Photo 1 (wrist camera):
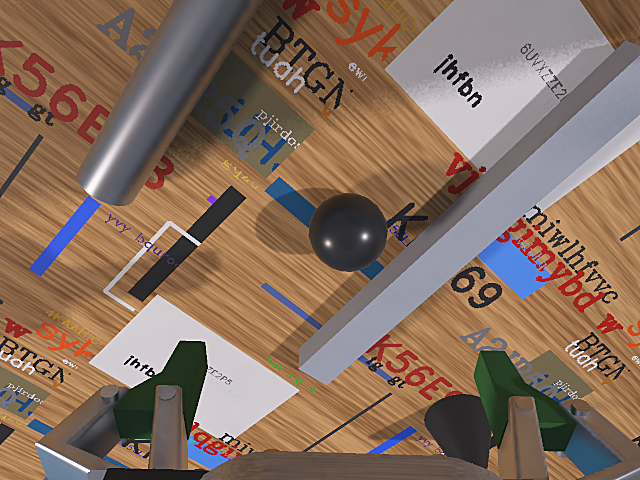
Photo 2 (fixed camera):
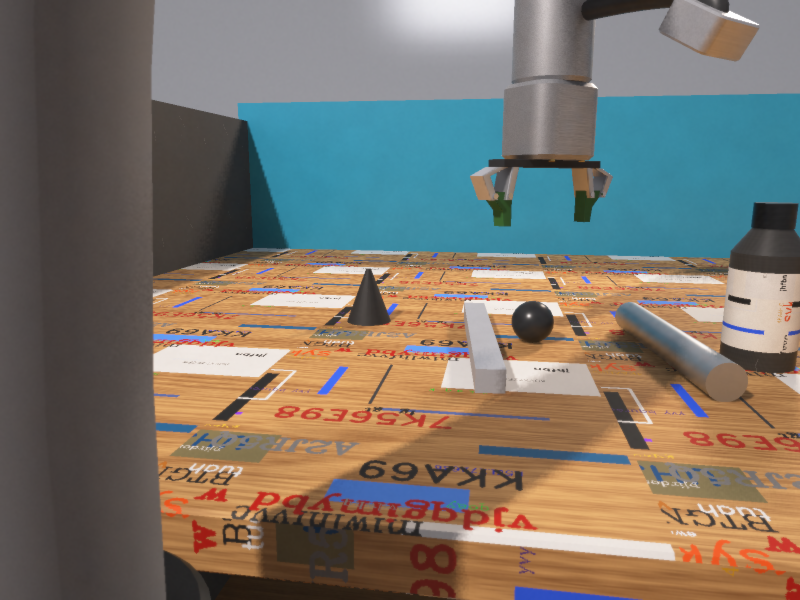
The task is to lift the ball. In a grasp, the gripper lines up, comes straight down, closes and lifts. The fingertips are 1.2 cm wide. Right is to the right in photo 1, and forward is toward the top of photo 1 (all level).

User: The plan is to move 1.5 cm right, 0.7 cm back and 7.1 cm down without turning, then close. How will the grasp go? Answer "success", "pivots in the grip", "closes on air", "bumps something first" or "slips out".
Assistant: slips out

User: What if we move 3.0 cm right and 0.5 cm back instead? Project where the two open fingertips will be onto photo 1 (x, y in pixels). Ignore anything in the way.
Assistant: [302, 367] and [567, 375]

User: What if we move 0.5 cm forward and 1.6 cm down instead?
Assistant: [214, 311] and [466, 319]

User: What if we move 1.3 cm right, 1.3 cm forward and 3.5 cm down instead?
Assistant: [258, 258] and [493, 266]

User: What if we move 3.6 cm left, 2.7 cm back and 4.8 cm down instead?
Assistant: [149, 320] and [350, 327]
